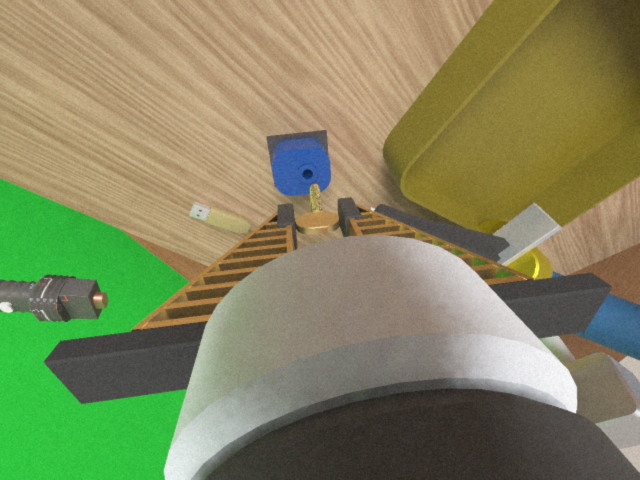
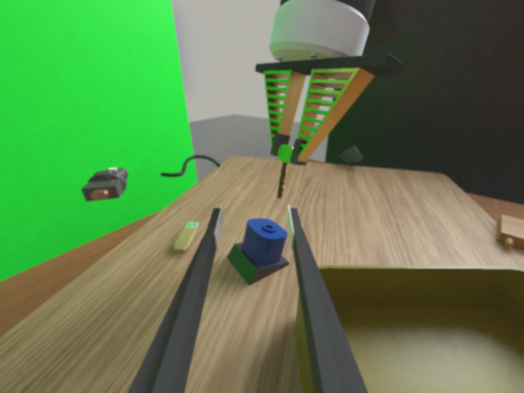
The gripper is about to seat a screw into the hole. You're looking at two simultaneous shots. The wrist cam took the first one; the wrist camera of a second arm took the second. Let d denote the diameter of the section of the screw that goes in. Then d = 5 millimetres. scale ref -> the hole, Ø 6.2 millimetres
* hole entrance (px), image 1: [307, 174]
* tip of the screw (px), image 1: [314, 188]
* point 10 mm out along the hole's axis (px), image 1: [309, 180]
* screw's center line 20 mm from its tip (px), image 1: [316, 205]
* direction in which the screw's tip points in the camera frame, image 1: [-0.05, -0.55, 0.83]
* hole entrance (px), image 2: [269, 226]
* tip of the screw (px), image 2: [279, 198]
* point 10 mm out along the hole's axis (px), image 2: [271, 216]
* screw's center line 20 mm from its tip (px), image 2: [283, 173]
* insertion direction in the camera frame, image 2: [-0.21, 0.92, 0.32]
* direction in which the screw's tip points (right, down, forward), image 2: [-0.14, 0.95, 0.29]
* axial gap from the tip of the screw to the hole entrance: 26.8 mm
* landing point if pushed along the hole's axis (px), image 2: [271, 227]
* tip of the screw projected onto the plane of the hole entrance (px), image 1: [310, 171]
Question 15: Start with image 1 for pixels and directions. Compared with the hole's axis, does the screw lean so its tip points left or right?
right
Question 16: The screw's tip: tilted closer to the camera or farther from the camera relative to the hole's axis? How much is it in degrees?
1° closer
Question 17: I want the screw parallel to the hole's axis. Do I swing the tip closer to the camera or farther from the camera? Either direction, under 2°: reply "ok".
ok
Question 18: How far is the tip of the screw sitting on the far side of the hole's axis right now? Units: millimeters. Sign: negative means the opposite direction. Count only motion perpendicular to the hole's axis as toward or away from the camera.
-1.2
